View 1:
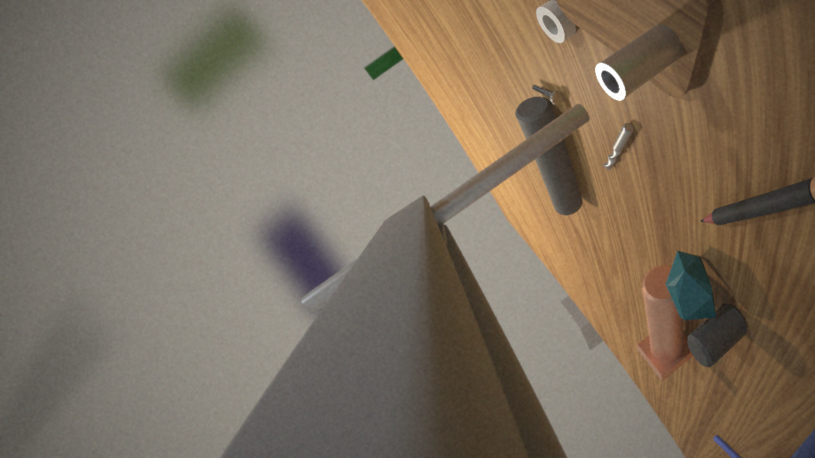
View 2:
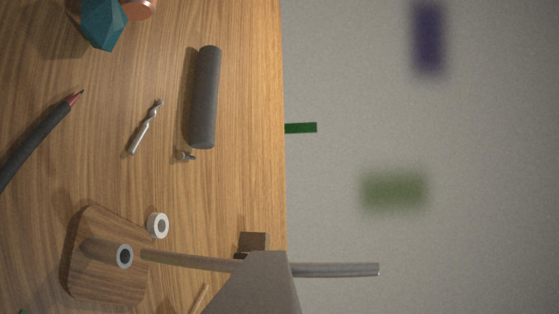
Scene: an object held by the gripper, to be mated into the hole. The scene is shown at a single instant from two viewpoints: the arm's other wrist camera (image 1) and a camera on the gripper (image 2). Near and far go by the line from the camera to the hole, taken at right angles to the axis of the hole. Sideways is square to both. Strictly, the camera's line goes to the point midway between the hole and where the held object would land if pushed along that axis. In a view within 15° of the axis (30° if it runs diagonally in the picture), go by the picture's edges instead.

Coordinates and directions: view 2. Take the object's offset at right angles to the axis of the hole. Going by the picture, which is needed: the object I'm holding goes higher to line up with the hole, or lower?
lower
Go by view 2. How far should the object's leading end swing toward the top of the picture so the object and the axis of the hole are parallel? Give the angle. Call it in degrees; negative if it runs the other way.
0
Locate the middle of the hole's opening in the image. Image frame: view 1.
(610, 81)
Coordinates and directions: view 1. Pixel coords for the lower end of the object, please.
(582, 112)
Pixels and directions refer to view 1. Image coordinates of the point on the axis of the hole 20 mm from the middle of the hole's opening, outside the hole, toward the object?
(565, 113)
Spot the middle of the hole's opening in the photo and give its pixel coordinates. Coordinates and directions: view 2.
(125, 256)
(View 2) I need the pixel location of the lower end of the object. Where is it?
(143, 253)
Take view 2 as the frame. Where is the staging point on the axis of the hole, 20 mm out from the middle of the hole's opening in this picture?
(153, 262)
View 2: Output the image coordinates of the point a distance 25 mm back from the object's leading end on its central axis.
(184, 260)
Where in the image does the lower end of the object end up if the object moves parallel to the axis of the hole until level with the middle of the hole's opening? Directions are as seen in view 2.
(124, 249)
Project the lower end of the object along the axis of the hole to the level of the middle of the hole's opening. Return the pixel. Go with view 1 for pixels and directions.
(612, 91)
